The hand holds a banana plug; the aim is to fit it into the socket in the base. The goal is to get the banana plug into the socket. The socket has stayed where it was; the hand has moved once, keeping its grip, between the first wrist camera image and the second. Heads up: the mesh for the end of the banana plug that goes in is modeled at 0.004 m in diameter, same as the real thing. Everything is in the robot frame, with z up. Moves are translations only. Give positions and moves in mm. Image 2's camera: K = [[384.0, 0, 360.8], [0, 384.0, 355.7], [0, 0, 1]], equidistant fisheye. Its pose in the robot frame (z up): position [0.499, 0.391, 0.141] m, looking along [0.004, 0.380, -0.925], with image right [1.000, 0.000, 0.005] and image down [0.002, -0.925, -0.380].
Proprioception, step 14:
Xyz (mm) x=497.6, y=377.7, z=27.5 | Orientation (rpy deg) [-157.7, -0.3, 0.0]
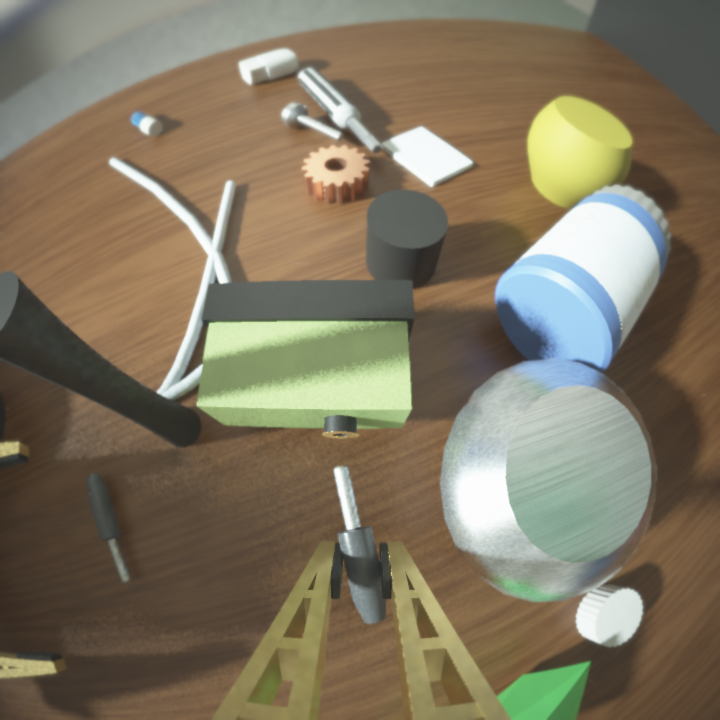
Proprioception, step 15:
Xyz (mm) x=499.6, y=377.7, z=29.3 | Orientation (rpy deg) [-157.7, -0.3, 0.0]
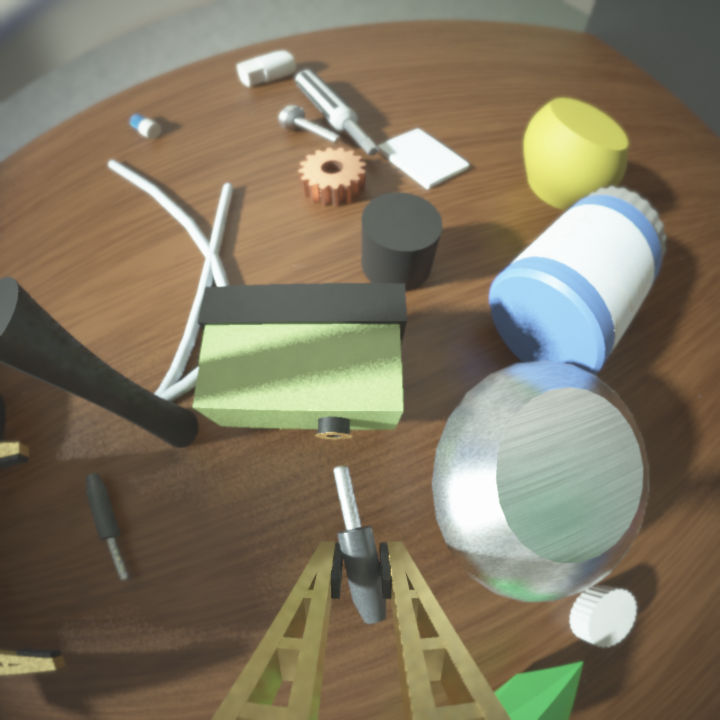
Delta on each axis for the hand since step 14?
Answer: x=2.0, y=0.0, z=1.8
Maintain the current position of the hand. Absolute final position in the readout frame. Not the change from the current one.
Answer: x=499.6, y=377.7, z=29.3
